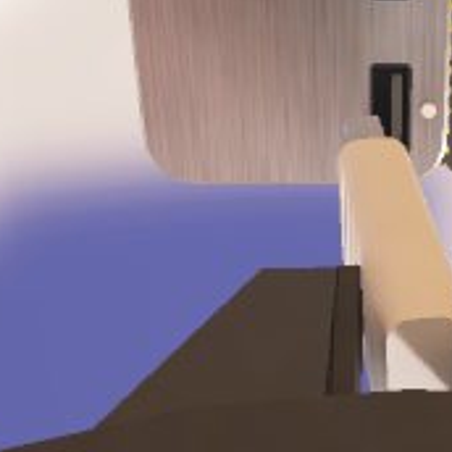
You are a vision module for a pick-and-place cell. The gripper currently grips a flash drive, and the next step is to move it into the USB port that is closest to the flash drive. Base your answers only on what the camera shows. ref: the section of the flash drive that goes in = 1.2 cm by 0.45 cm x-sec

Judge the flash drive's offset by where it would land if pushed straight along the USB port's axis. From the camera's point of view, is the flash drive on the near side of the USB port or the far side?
The near side.
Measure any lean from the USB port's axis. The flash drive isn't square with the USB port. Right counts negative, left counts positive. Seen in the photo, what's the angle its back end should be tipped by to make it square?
8°
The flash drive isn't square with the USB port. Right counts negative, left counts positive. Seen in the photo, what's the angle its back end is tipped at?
-8°
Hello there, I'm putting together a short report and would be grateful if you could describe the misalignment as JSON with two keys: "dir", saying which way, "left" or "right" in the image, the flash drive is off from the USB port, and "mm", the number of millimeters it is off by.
{"dir": "left", "mm": 3.5}
